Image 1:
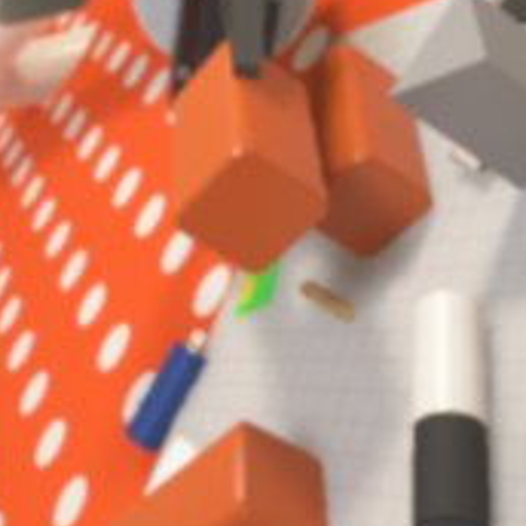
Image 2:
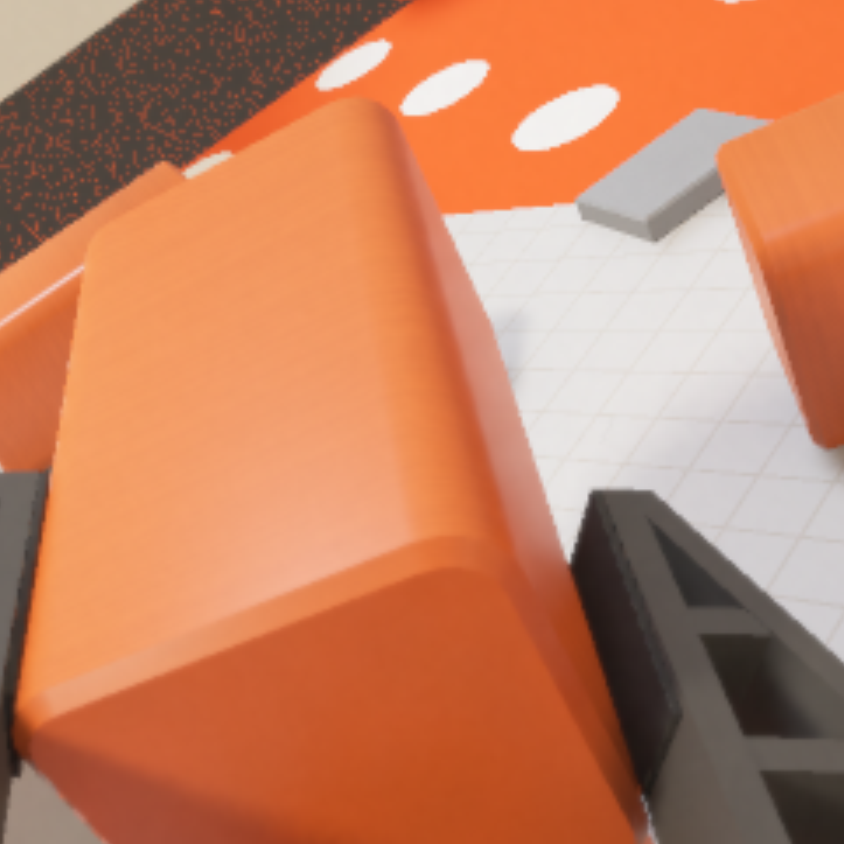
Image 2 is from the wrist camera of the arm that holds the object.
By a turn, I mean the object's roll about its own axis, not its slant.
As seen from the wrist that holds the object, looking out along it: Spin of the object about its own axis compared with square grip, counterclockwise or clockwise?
counterclockwise
